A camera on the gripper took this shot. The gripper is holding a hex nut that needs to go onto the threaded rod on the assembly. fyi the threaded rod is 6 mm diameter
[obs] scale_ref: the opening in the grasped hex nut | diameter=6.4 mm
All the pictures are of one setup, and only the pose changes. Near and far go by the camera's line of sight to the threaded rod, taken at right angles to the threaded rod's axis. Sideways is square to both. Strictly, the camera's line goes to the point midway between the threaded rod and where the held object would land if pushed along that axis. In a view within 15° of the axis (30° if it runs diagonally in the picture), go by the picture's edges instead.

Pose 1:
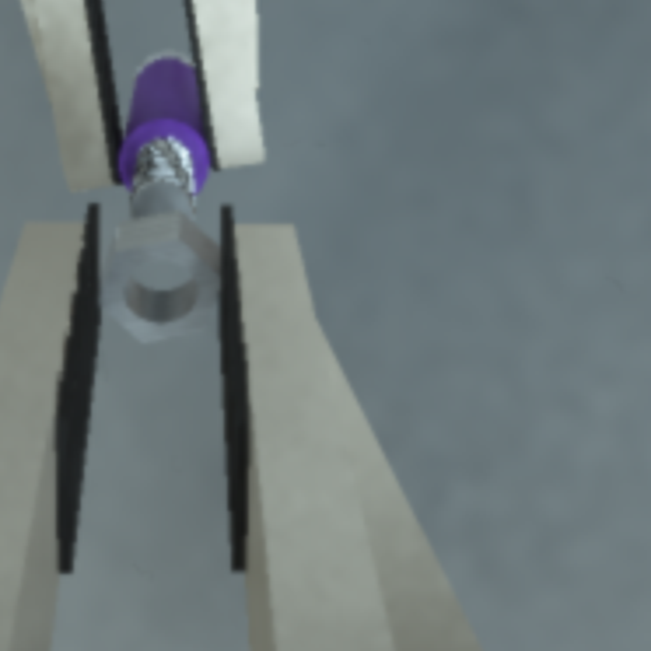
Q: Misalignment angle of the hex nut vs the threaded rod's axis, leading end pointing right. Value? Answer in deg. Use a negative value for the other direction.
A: +1

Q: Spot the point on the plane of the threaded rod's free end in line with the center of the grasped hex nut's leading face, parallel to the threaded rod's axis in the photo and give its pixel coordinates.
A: (162, 255)

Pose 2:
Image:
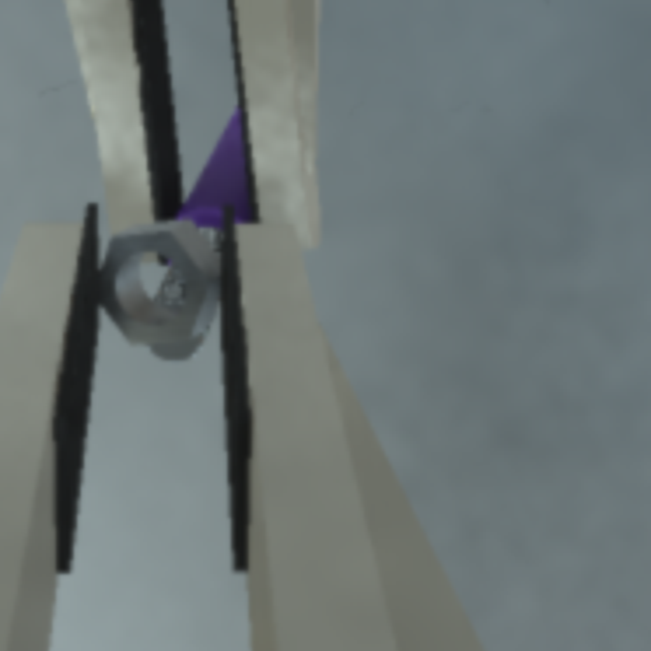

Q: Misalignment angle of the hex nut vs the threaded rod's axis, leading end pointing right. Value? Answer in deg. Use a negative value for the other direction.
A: +13

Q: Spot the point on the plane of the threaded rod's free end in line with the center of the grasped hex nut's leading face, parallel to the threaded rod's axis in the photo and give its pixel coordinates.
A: (175, 268)

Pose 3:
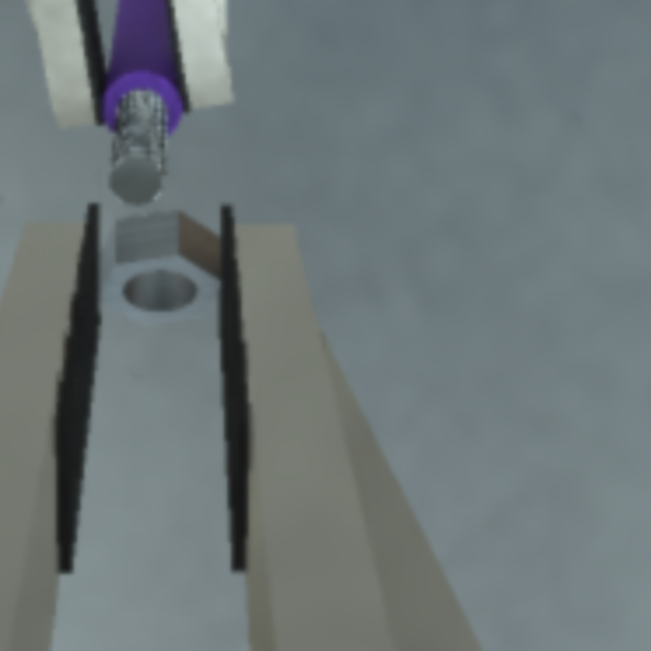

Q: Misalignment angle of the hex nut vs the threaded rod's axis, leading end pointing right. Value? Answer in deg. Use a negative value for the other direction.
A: -2

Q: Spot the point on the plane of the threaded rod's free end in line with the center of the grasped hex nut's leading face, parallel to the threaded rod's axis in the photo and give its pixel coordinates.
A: (163, 148)
